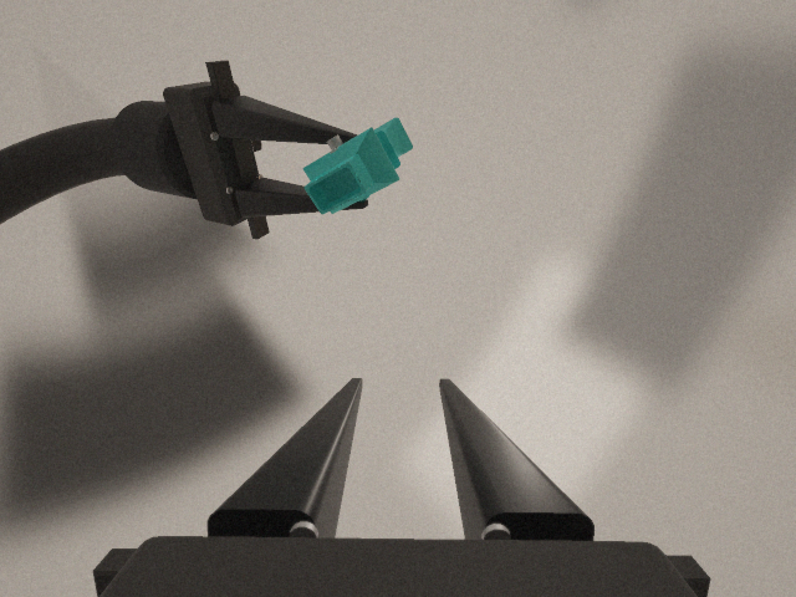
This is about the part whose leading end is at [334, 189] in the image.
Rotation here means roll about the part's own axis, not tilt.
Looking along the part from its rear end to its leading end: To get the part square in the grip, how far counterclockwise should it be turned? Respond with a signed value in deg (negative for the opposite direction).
28
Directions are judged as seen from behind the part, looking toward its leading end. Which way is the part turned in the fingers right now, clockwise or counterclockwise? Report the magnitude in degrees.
clockwise, 28°
